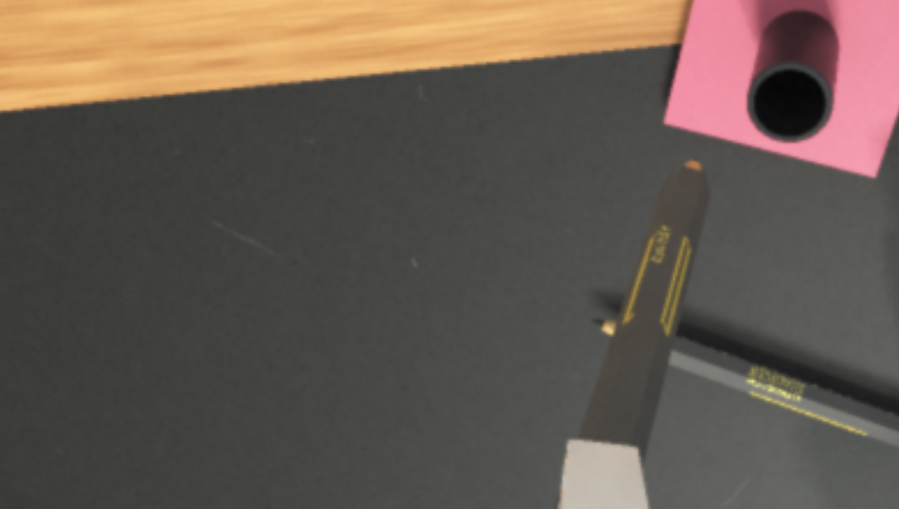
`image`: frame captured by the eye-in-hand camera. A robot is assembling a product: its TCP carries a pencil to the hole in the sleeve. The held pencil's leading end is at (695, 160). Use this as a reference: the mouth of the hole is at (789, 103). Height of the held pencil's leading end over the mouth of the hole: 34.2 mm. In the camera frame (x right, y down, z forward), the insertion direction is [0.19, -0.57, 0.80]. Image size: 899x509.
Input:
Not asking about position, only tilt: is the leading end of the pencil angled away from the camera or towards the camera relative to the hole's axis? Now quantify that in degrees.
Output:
6 degrees away

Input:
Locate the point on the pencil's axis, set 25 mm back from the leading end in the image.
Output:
(681, 208)

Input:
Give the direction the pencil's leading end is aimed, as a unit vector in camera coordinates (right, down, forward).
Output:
[0.17, -0.48, 0.86]
